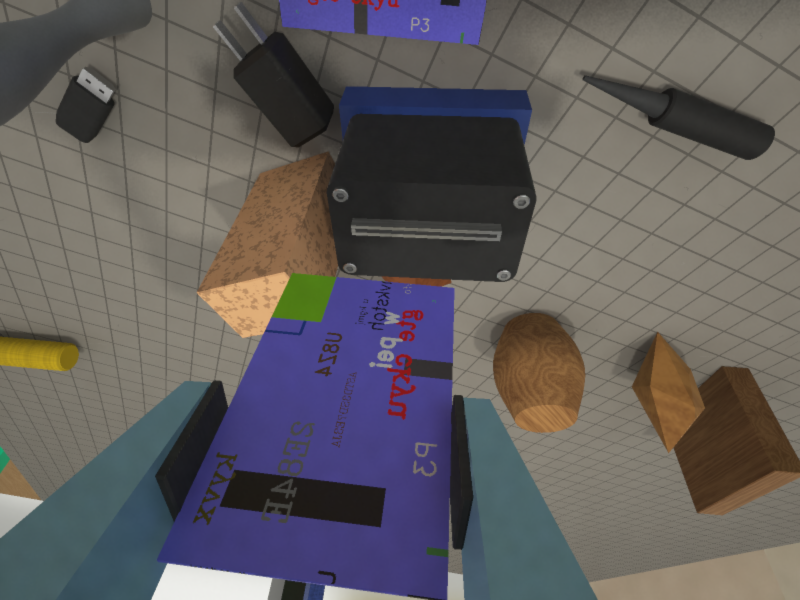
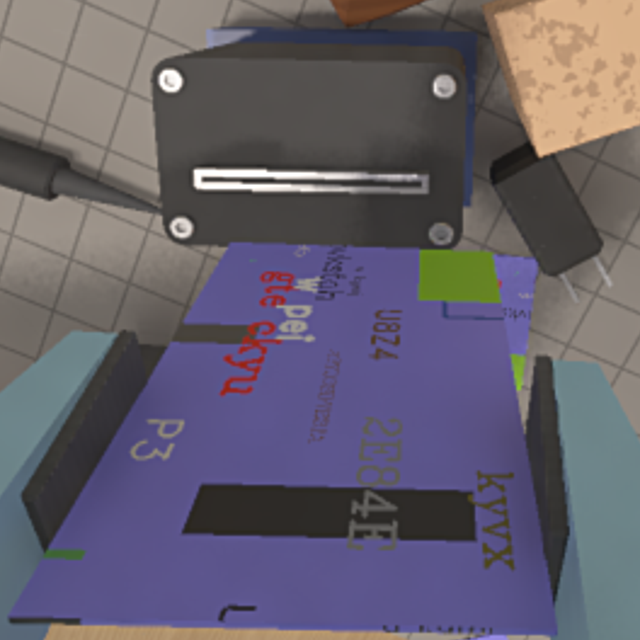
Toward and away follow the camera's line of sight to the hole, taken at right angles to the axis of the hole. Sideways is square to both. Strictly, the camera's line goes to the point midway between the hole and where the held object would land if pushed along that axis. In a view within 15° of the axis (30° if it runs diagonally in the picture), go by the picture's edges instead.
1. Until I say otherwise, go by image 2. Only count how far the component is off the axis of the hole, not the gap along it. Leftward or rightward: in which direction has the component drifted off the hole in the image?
Rightward

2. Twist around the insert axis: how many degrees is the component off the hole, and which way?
1.5°, clockwise

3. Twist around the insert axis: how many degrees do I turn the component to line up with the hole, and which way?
1.5°, counterclockwise

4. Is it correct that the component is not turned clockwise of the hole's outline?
No

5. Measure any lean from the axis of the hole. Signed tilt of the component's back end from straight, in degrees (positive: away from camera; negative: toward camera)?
+4.2°

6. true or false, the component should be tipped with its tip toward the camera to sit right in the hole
false

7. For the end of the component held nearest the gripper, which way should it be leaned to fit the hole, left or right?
left
